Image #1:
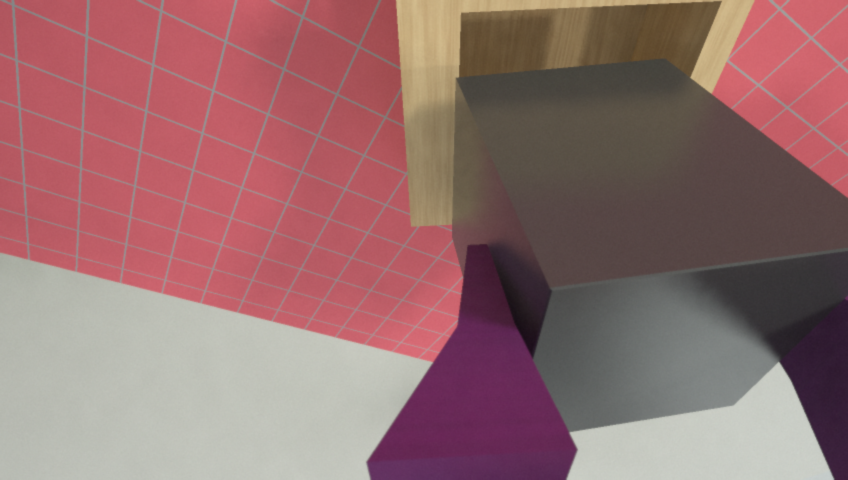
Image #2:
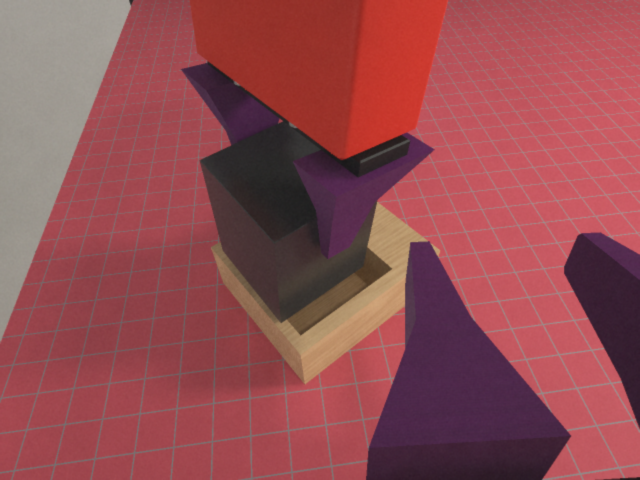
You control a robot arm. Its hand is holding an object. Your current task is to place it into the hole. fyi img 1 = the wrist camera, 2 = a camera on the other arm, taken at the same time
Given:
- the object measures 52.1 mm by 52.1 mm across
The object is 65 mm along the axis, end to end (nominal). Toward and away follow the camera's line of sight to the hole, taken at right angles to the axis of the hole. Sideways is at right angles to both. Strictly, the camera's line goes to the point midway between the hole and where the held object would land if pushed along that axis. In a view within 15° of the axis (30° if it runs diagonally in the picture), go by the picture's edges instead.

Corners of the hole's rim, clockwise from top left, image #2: (233, 257), (320, 206), (392, 268), (300, 335)
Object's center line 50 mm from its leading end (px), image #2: (290, 194)
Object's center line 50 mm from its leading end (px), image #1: (627, 298)
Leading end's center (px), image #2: (292, 259)
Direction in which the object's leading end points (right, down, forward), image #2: [-0.04, 0.59, 0.81]

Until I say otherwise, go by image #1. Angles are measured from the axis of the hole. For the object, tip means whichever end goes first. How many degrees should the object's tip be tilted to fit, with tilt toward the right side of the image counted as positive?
5°
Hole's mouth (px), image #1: (565, 124)

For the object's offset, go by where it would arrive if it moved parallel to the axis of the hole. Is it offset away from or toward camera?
Away

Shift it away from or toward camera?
Toward
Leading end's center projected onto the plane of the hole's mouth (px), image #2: (293, 264)
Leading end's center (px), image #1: (544, 158)
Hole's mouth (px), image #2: (311, 263)

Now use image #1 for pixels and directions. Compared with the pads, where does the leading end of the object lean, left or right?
Left
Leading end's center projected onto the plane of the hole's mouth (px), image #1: (540, 149)
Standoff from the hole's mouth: 4.5 mm

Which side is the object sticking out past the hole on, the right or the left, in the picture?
left
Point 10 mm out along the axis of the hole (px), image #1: (576, 144)
